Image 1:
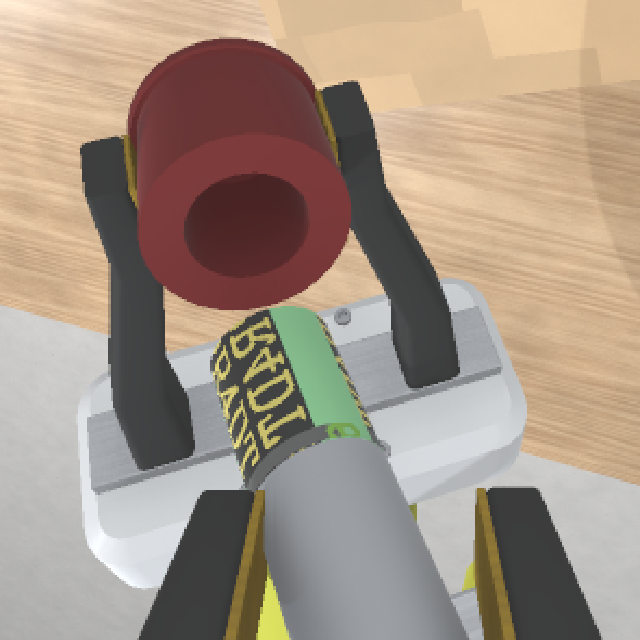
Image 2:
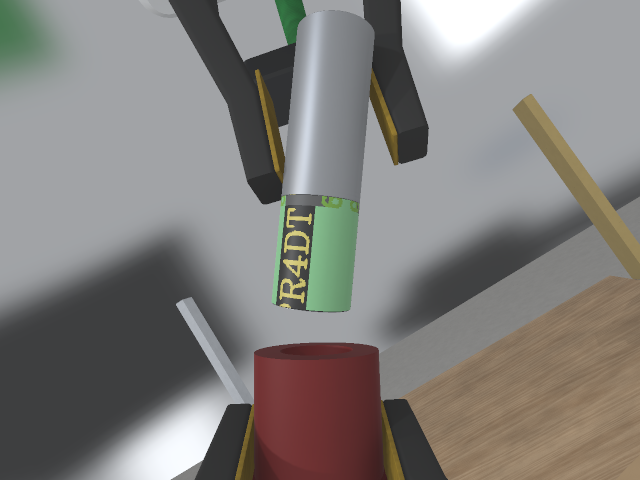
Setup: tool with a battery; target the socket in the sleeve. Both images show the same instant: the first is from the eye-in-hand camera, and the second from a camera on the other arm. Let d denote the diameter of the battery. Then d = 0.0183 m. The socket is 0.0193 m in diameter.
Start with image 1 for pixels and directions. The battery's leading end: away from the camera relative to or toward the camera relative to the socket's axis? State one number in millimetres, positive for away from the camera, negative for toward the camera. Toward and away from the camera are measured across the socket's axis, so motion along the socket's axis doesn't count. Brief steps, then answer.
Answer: Image 1: leading end at (270, 350), socket at (248, 226)
Image 2: leading end at (310, 306), socket at (316, 349)
Let g be the gap along the axis, d the offset away from image 1's camera, and s the offset to the right in image 1
s ≈ -0.4 mm
In image 1 it looks 18.9 mm out along the axis: 0.58 g + 0.82 d = 18.9
In image 2 it looks 9.7 mm out along the axis: 0.99 g - 0.13 d - 0.01 s = 9.7
Solving: g = 11.7 mm, d = 14.8 mm
=> 14.8

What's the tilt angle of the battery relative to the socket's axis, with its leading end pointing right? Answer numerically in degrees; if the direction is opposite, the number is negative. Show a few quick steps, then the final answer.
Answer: Leading end at (270, 350)
30 mm back along its center line: (334, 523)
If it were straight, that would be at (304, 519)
The difference has a component of 29.4 px right
At about 8.28 px/mm, that's 29.4 / 8.28 = 3.6 mm
Its back end leans asin(3.6 / 30) = 7° that way, so its leading end points left
=> -7

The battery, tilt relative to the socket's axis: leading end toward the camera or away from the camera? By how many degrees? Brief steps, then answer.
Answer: If it were straight, the battery would be seen about 43° from end-on
It's seen about 49° from end-on
Its back end leans 49 - 43 = 6° away from the camera, so its leading end points toward the camera
=> 6° toward
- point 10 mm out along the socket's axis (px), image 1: (256, 266)
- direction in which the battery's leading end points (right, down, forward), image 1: [-0.38, -0.51, 0.77]
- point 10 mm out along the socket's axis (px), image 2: (315, 311)
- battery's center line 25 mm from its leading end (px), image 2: (320, 199)
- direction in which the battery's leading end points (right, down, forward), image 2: [-0.09, 1.00, -0.03]
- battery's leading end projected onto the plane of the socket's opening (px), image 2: (312, 358)
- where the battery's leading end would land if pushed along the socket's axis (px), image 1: (260, 300)

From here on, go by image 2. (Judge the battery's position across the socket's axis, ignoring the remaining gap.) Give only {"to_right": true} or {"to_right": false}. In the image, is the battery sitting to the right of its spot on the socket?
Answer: {"to_right": false}
